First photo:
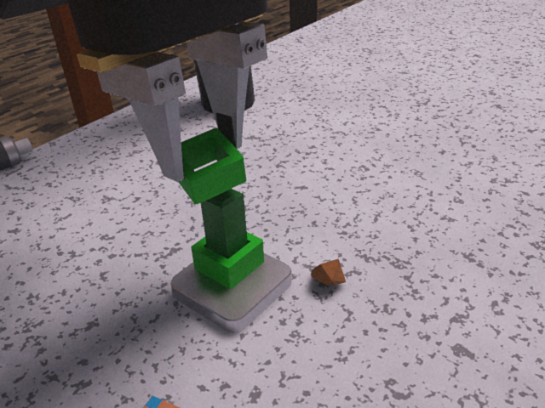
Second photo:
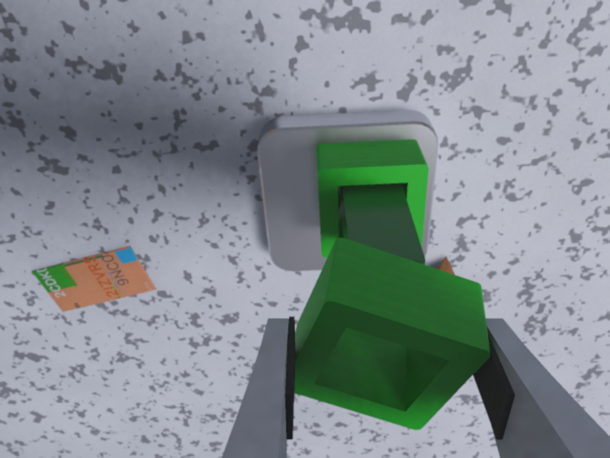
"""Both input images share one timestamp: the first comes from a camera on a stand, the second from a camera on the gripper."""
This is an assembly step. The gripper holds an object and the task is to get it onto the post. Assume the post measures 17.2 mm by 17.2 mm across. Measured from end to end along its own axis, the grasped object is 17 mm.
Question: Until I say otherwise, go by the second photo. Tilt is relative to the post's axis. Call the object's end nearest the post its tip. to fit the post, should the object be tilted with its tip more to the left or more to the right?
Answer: left

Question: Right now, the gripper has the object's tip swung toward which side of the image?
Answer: Right

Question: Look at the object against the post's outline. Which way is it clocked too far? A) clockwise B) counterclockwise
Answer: A

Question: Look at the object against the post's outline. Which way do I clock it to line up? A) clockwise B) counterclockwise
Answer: B

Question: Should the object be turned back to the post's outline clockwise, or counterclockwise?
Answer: counterclockwise

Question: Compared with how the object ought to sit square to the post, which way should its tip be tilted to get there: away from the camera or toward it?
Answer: Away from the camera

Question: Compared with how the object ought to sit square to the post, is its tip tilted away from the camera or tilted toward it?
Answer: Toward it

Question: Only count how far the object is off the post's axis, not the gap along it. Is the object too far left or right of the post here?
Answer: left

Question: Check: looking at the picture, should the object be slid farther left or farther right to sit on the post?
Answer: Farther right

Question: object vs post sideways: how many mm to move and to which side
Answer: 1.8 mm, right

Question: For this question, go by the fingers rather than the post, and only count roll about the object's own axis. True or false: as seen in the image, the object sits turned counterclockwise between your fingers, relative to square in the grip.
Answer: False

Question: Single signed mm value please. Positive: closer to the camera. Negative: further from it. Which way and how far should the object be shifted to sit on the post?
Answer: -5.9
